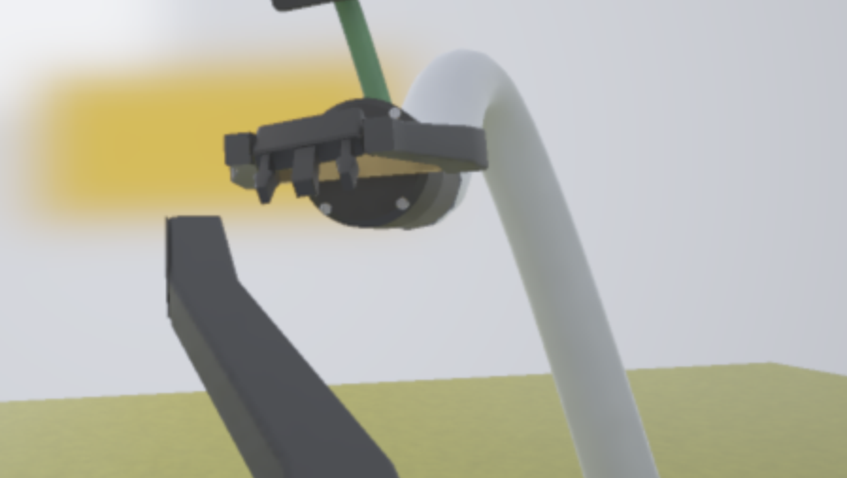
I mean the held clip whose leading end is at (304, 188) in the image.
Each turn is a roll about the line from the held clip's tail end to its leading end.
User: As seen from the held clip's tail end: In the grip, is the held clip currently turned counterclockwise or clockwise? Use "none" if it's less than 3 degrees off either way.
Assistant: none
